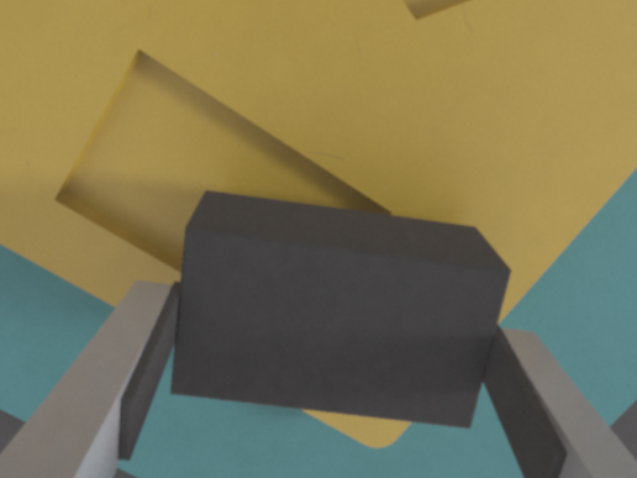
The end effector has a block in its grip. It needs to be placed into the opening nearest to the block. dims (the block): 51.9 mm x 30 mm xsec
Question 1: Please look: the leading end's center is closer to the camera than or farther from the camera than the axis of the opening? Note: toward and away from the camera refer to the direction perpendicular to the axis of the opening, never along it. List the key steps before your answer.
Leading end at (330, 279), opening at (223, 206)
Gap along the axis ≈ 4.6 mm
Pushed straight in, it lands at (329, 269)
Its miss has a component of 48.8 px farther from the camera
Scale that way ≈ 4.59 px/mm
Offset = 48.8 / 4.59 = 10.6 mm
Answer: farther

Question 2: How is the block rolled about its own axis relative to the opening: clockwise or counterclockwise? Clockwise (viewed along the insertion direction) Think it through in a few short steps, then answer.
Across its leading end, its midline runs from (201, 263) to (456, 295)
Matched to the opening, that would run from (219, 211) to (432, 342)
So it's rolled about 25° counterclockwise
Answer: counterclockwise

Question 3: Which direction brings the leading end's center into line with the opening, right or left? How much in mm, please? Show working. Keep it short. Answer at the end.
Leading end at (330, 279), opening at (223, 206)
Gap along the axis ≈ 4.6 mm
Pushed straight in, it lands at (329, 269)
Its miss has a component of 113.1 px right
Scale that way ≈ 4.99 px/mm
Offset = 113.1 / 4.99 = 22.7 mm
Answer: left, 22.7 mm

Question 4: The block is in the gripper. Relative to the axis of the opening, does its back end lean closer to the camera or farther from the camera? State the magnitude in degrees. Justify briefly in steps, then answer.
If it were straight, the block would be seen about 27° from end-on
It's seen about 24° from end-on
Its back end leans 27 - 24 = 3° closer to the camera, so its leading end points farther from the camera
Answer: closer, 3 degrees
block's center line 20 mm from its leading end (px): (335, 328)
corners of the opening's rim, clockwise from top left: (138, 48), (392, 212), (295, 339), (54, 199)
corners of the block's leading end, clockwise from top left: (208, 192), (472, 227), (441, 359), (194, 329)
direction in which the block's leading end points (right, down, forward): [-0.02, -0.29, 0.96]
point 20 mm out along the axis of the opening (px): (207, 247)
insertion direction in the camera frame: [0.00, -0.34, 0.94]
